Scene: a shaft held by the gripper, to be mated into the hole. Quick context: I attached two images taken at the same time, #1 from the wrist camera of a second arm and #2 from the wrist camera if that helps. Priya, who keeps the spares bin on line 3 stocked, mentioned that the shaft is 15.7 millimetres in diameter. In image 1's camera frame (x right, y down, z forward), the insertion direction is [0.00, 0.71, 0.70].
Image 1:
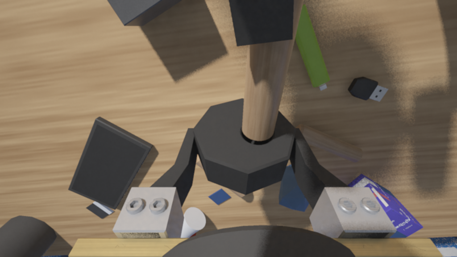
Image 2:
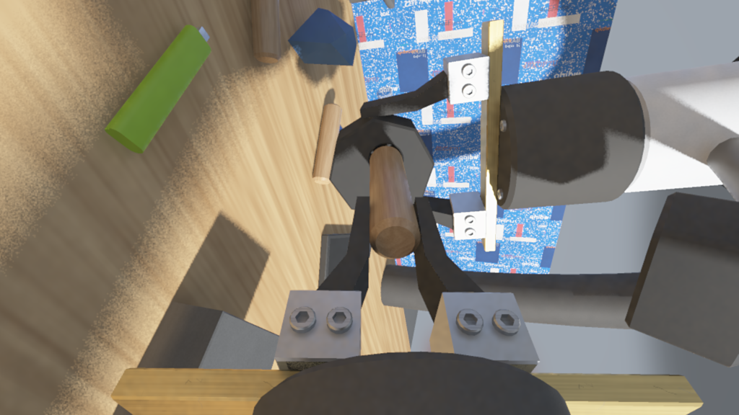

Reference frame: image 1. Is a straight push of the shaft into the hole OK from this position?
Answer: Yes. It's lined up and straight, so slide it straight in.
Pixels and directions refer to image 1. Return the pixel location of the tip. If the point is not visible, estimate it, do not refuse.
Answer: (257, 131)
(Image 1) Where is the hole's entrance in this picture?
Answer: (257, 132)
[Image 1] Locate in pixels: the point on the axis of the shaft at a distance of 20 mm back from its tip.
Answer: (262, 99)
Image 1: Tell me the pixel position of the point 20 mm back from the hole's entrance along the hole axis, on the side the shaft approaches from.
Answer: (262, 99)
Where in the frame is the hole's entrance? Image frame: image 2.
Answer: (385, 160)
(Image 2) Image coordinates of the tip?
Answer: (385, 160)
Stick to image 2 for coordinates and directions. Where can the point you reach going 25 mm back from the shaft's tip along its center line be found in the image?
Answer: (388, 181)
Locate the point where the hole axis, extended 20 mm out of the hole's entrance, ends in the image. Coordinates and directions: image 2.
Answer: (387, 176)
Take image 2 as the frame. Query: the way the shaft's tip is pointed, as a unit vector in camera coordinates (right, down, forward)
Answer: [0.00, -0.49, 0.87]
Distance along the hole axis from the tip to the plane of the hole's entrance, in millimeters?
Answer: 0.2 mm
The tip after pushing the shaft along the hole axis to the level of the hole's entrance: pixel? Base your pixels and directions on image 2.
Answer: (385, 160)
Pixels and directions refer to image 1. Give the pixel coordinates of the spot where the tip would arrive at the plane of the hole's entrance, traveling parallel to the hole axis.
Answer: (257, 132)
